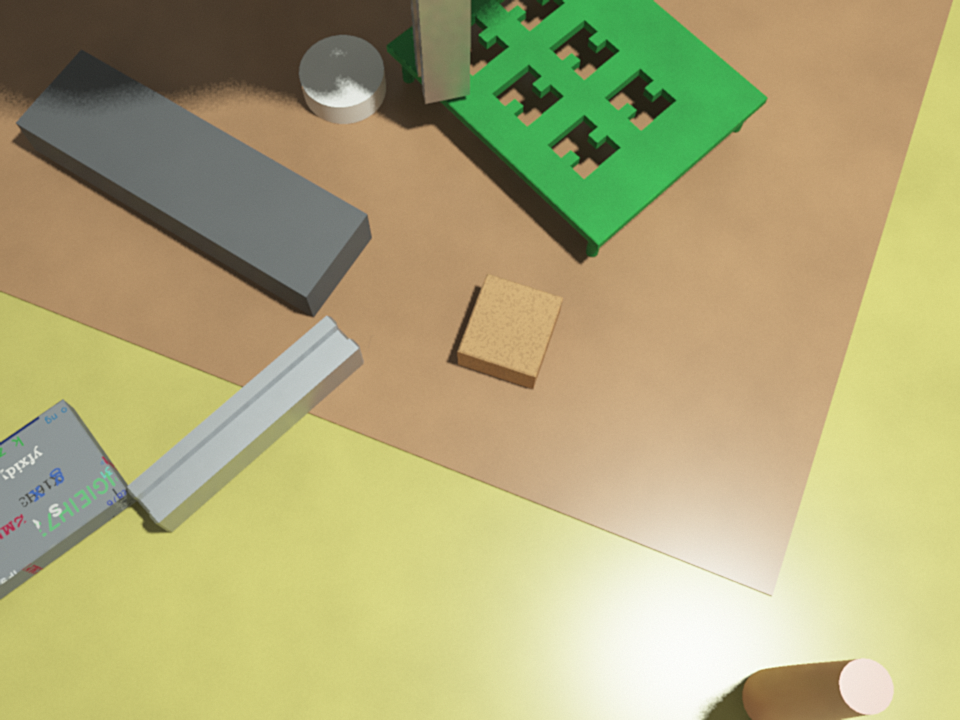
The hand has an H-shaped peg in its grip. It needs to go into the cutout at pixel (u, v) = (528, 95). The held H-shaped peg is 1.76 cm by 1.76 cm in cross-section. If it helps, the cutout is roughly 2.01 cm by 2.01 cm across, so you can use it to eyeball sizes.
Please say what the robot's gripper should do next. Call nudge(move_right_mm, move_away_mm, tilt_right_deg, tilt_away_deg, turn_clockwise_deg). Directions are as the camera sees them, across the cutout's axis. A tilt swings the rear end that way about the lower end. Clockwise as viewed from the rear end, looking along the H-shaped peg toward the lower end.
nudge(33.3, -2.6, 0, 0, -29)
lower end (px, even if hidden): [442, 81]
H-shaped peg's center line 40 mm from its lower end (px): [440, 15]
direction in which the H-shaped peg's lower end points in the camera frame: [-0.01, 0.33, 0.94]
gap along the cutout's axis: 3.7 mm
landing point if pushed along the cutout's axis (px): [443, 87]
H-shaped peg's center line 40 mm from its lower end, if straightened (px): [440, 15]
